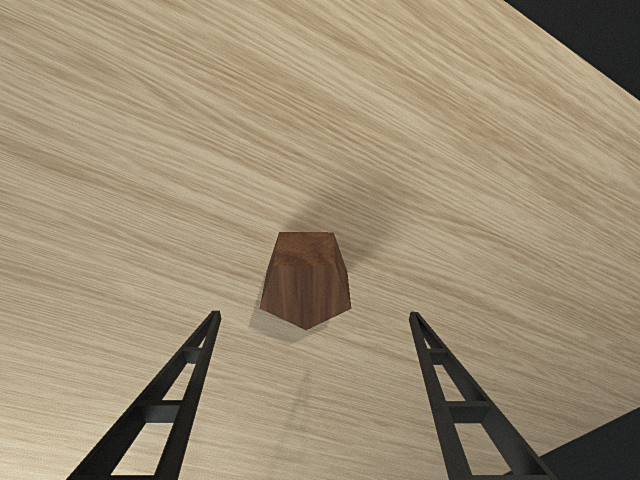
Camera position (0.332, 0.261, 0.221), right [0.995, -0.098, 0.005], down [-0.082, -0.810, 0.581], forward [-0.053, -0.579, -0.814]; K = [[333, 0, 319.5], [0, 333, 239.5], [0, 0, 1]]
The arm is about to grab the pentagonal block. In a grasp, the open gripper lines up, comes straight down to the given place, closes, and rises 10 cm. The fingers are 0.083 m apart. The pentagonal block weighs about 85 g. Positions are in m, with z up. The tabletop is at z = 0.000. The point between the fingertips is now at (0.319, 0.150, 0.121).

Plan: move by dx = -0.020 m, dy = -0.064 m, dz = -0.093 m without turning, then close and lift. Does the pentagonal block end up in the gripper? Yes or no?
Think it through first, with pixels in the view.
Open fingertips: (245, 281) and (352, 281)
Their height above the table: 0.028 m
Way in: clear.
The fingers overlap it by 0.015 m from their tips.
Width at the pads: 0.063 m
Once gripped, the pads press on it about 20° from head-on.
Weight: about 85 g
Center of mass: (306, 278), 0.003 m horizontally from the middle of where it's gripped
The pads can hold that.
Answer: Yes

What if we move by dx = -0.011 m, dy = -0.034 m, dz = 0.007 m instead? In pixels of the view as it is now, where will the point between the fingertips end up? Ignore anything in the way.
(299, 376)

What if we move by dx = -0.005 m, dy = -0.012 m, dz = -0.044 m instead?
(308, 271)

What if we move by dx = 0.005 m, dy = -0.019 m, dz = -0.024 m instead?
(328, 303)

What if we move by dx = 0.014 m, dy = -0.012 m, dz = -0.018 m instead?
(345, 302)
